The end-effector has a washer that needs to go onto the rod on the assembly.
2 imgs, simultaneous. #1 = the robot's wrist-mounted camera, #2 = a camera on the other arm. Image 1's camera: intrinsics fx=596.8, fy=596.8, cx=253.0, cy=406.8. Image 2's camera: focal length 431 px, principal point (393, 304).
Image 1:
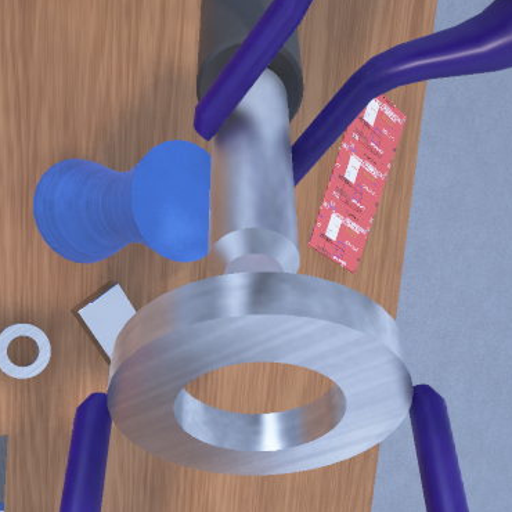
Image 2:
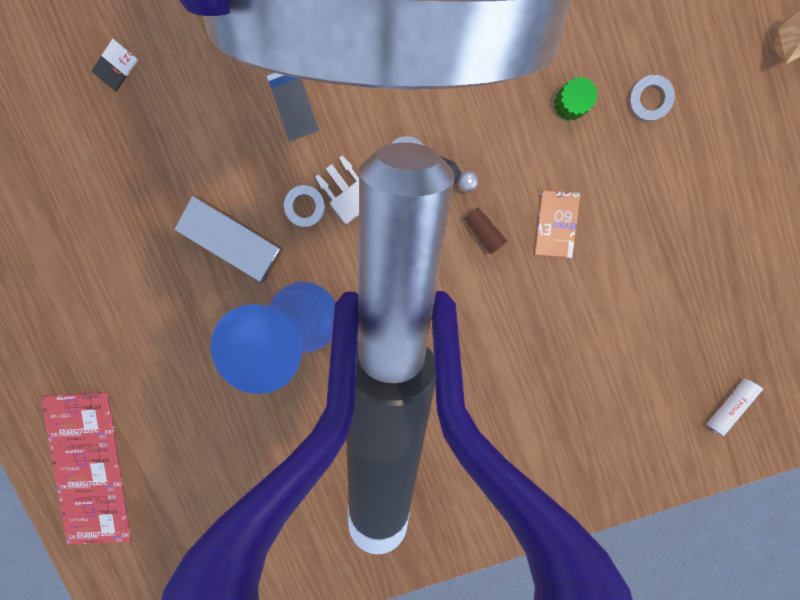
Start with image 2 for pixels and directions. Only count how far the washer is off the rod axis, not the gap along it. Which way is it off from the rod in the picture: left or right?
Left
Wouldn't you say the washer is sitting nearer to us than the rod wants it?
No
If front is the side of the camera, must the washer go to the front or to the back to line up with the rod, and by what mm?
To the front, 2.6 mm.
